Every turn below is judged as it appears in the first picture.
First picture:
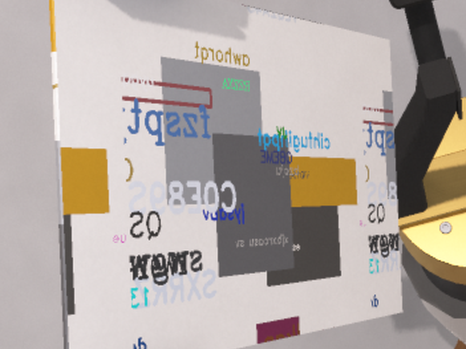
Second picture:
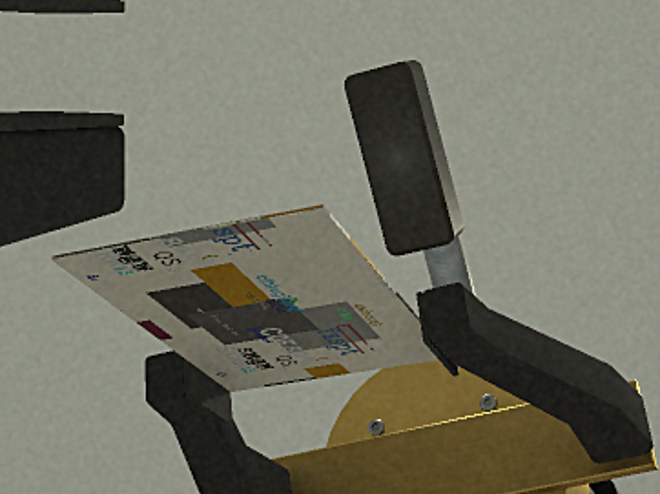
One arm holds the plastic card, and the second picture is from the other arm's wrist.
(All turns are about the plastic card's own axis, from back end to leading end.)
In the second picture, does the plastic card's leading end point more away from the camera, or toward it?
Toward
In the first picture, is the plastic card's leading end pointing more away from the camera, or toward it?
Away
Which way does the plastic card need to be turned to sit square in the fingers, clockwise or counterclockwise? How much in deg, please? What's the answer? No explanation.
Clockwise, 4 deg
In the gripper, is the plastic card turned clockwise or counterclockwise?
Counterclockwise
